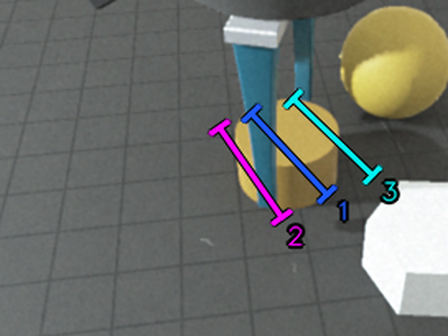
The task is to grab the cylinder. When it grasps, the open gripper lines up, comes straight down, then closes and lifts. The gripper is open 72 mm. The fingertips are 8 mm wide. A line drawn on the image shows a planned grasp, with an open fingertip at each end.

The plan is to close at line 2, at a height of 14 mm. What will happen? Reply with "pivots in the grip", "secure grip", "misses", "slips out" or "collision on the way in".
slips out
